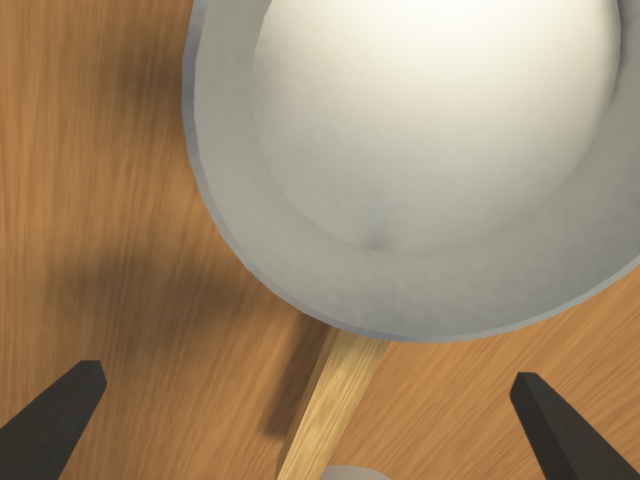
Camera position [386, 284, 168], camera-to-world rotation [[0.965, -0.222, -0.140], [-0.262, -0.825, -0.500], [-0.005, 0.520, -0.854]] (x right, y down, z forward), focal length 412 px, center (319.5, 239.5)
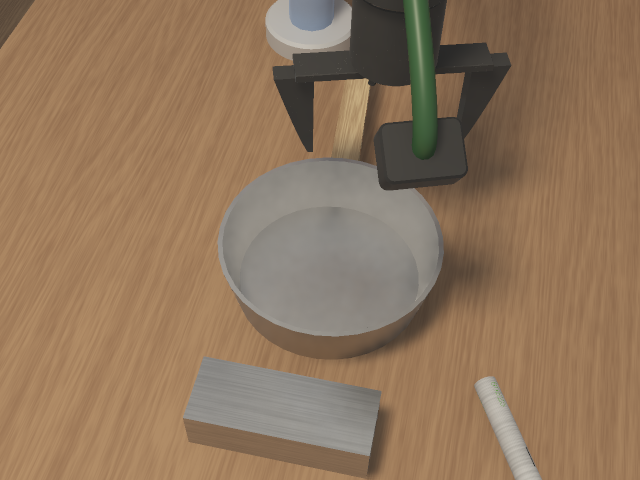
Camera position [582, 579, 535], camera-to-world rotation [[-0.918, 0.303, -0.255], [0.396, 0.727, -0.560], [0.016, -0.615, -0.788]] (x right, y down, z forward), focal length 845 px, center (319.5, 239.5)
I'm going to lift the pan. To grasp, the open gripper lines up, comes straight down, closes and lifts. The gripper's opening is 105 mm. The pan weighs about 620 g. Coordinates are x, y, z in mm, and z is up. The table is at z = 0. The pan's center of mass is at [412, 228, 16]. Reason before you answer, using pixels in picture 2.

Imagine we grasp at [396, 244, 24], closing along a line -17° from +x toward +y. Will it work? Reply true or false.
Open fingertips: [289, 264] and [427, 253]
Their height above the table: 24 mm
Way in: a finger hits the pan at [434, 227].
Answer: false
